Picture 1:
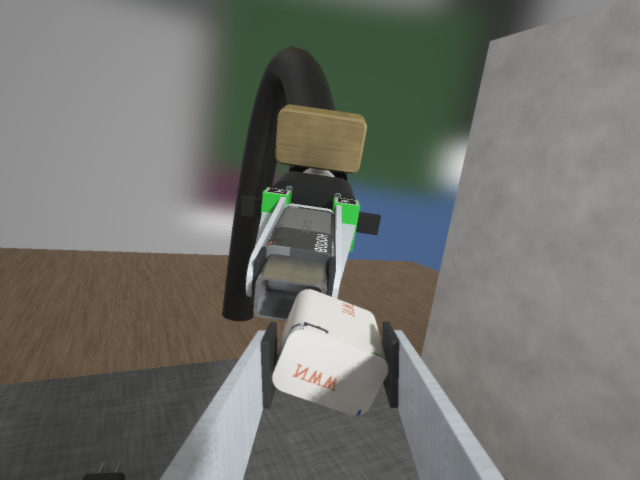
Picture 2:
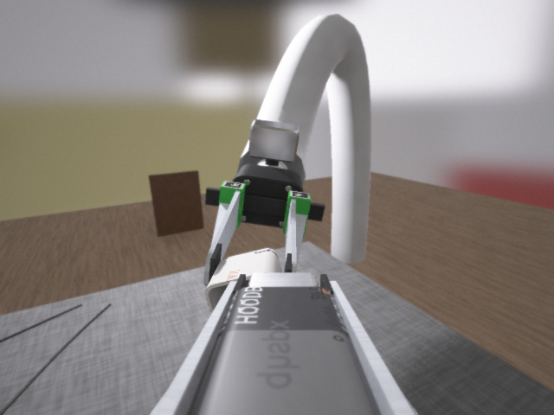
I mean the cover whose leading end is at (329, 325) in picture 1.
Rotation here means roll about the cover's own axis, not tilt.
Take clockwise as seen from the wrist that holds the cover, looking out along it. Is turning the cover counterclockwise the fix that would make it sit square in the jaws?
Yes
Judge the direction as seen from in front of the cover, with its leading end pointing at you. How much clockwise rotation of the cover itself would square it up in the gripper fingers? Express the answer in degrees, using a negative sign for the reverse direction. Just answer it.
23
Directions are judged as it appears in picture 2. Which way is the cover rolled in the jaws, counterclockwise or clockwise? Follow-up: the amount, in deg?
Counterclockwise, 23°
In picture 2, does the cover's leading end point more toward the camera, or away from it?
Toward
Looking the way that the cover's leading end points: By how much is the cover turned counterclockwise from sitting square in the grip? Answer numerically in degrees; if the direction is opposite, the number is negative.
-23
